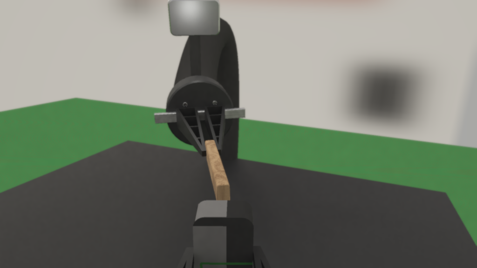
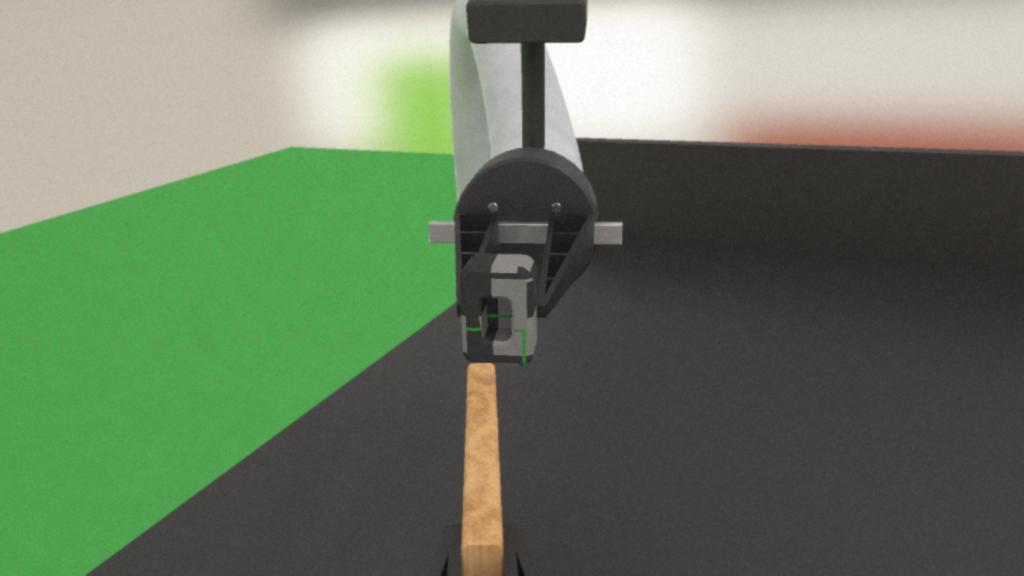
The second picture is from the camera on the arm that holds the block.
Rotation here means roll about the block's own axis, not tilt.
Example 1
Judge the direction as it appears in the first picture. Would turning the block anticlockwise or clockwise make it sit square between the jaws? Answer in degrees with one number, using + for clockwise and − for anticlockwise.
0
